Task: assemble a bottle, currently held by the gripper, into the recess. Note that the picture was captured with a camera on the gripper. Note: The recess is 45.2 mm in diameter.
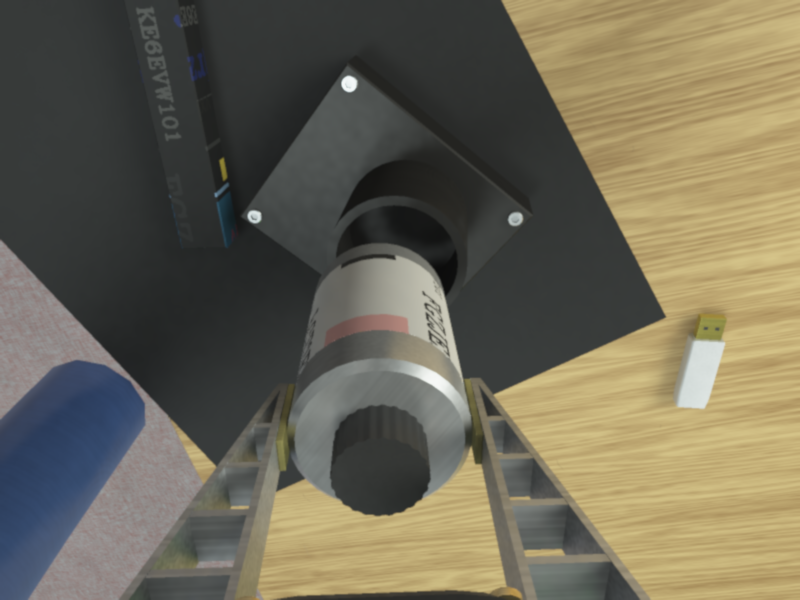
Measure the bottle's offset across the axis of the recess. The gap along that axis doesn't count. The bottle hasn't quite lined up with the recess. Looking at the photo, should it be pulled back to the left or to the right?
It should be pulled back to the right.
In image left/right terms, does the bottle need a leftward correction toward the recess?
No
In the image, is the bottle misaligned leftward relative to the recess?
Yes
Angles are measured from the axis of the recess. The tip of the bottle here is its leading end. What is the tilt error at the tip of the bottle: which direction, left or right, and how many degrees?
Left, 6°
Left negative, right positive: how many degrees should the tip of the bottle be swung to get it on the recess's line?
6°
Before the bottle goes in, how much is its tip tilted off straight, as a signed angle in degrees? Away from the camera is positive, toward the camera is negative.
+4°
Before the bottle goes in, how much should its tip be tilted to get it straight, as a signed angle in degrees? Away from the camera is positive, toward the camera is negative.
-4°
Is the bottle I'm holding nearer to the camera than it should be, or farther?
It's farther than it should be.
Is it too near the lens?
No
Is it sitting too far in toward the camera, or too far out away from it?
Too far out away from it
